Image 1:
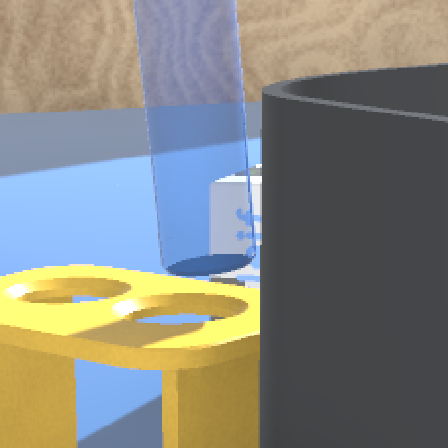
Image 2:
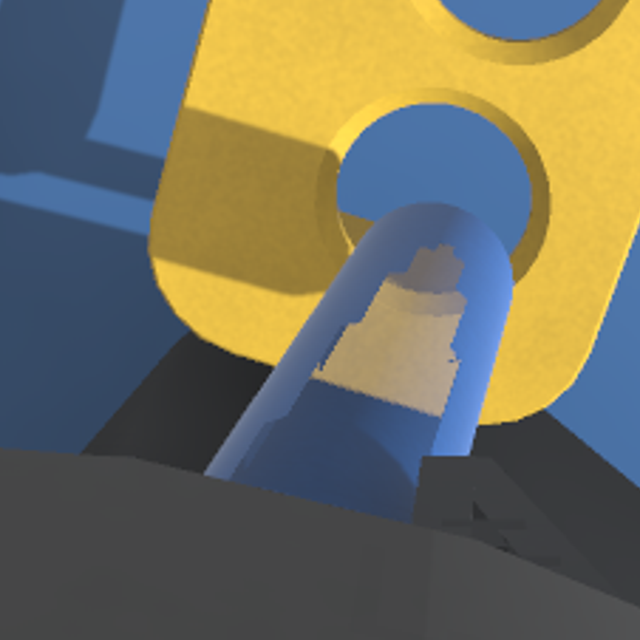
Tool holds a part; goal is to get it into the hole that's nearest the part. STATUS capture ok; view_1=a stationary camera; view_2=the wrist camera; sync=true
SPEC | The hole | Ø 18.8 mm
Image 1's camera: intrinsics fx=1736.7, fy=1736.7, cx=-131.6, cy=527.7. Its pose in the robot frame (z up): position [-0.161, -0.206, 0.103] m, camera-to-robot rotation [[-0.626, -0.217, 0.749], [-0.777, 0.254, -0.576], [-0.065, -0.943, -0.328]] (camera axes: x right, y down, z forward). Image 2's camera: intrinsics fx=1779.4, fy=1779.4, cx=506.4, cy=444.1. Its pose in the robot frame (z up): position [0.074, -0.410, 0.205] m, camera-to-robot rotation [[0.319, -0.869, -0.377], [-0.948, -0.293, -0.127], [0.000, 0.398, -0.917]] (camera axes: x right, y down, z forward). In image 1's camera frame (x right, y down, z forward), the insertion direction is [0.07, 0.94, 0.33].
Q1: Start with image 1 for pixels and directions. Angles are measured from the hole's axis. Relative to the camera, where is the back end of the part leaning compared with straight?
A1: Toward the camera
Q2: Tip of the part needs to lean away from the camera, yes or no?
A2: No
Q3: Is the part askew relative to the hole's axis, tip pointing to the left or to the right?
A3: Right
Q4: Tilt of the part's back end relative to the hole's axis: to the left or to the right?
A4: Left
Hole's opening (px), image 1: (179, 307)
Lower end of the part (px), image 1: (209, 265)
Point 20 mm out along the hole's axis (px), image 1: (178, 184)
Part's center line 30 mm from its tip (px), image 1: (191, 75)
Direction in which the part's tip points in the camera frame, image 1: [0.16, 0.92, 0.35]
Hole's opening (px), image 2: (432, 205)
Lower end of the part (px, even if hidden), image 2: (432, 280)
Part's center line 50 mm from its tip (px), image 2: (346, 467)
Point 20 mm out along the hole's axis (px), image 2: (423, 269)
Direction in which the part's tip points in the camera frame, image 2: [0.07, -0.33, 0.94]
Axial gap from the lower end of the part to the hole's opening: 7.3 mm
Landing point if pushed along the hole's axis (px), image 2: (435, 256)
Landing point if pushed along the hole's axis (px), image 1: (209, 309)
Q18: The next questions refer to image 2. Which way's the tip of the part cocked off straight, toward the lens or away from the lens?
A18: Away
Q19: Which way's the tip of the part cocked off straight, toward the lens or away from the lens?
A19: Away
